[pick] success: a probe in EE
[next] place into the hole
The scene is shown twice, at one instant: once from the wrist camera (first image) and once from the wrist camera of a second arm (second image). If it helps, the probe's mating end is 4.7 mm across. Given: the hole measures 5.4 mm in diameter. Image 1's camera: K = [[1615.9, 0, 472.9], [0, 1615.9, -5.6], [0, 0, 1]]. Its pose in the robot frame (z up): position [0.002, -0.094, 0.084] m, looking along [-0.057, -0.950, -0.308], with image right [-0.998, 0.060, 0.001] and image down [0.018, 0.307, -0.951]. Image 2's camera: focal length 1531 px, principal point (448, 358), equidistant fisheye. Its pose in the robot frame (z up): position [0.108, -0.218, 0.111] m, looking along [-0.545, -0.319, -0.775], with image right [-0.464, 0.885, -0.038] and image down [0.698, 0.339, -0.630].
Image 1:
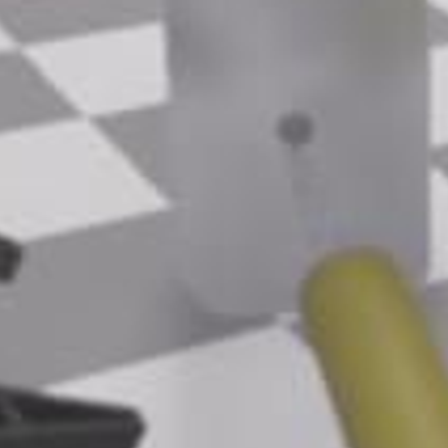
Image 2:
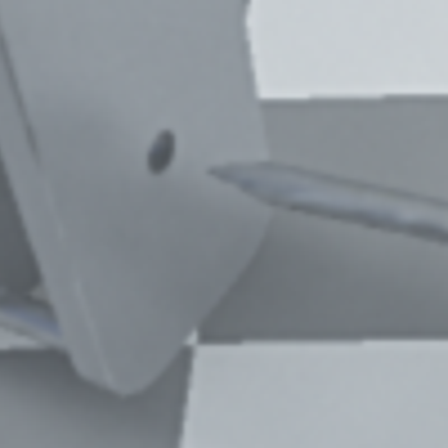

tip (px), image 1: (292, 147)
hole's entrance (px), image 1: (295, 129)
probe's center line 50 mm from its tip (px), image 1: (378, 359)
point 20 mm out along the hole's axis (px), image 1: (288, 188)
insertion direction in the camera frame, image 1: [-0.06, -0.31, 0.95]
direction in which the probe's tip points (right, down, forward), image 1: [-0.29, -0.39, 0.87]
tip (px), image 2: (207, 168)
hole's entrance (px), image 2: (161, 152)
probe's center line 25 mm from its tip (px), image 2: (424, 217)
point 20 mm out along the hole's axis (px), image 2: (311, 204)
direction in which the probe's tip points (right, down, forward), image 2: [-0.97, -0.23, 0.10]
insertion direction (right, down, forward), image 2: [-0.88, -0.34, 0.32]
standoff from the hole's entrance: 6.4 mm
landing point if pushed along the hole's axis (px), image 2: (161, 152)
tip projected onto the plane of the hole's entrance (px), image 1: (295, 129)
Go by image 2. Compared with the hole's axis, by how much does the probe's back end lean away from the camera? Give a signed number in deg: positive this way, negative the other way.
13
